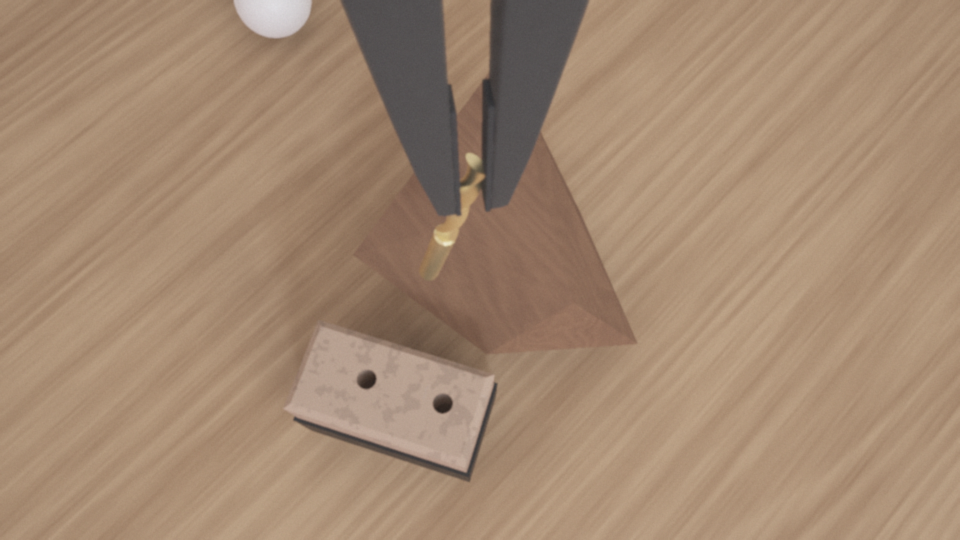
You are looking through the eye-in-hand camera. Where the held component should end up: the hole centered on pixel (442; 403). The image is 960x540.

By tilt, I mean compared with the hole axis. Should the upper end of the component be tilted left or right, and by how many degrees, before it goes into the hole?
Left, 11 degrees

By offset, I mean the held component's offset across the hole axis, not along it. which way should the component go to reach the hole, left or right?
right

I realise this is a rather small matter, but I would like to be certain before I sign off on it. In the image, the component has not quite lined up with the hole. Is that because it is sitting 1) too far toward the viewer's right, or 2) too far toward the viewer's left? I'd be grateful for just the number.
2

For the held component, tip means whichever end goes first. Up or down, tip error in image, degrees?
Up 3°

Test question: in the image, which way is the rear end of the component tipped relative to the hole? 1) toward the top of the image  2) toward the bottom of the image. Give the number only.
2

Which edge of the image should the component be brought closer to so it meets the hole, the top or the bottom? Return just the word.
bottom

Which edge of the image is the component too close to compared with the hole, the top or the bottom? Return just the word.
top

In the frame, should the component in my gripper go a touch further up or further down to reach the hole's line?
down
